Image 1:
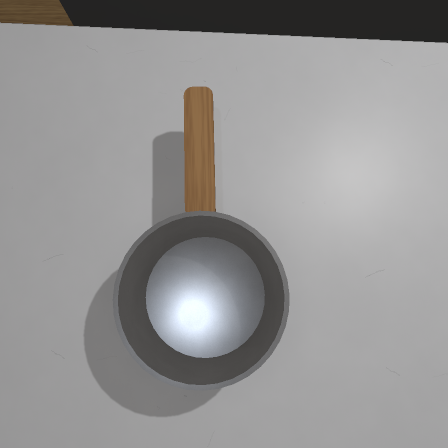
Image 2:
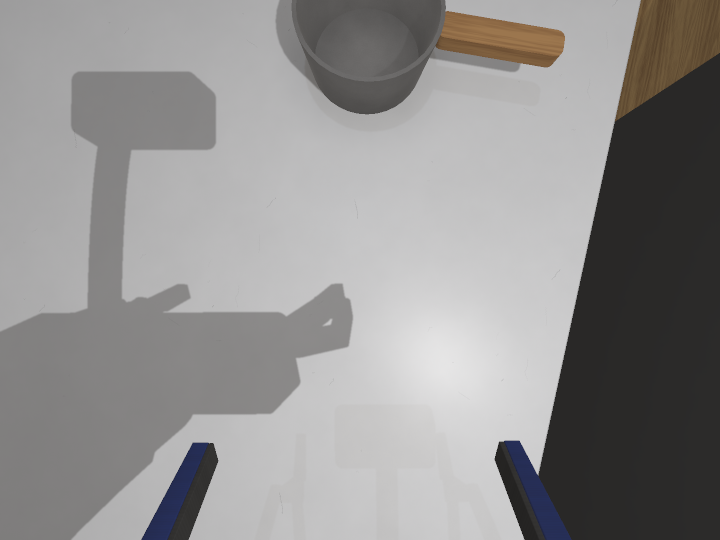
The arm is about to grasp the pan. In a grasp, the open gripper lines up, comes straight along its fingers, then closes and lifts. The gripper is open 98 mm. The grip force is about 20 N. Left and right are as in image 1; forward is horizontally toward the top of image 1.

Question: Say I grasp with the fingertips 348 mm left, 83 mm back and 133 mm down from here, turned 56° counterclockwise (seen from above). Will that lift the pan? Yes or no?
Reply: No
